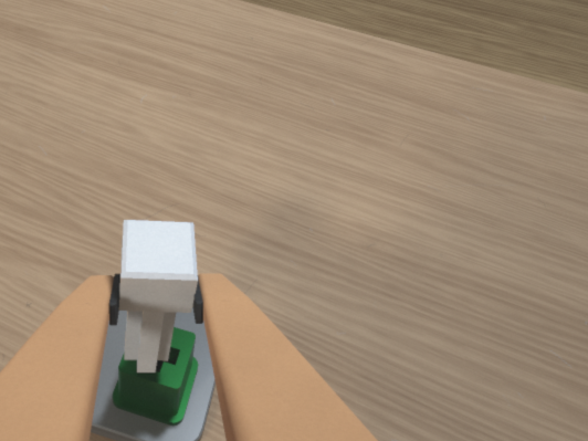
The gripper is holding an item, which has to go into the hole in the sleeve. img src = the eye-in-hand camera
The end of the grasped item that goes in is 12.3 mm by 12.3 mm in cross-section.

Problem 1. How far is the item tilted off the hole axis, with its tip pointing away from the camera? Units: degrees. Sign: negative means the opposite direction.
1
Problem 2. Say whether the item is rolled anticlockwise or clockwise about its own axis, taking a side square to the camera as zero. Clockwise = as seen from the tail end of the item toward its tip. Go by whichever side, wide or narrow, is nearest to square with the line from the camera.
anticlockwise
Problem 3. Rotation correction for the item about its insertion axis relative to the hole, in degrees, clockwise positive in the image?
+18
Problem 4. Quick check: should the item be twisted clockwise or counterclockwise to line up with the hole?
clockwise
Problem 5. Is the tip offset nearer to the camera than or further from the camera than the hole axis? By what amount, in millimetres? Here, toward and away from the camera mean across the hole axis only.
nearer, 5.1 mm
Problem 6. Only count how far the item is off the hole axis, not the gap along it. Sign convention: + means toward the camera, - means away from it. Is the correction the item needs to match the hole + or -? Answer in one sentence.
The correction is -.
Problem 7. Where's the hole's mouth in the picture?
(157, 351)
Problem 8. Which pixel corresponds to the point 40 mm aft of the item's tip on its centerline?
(157, 263)
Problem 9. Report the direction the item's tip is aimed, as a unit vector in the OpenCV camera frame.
[-0.10, 0.76, 0.65]
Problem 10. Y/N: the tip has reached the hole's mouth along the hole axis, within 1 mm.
no
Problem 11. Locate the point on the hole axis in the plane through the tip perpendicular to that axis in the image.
(158, 336)
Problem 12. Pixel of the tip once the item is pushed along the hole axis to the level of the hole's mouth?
(145, 366)
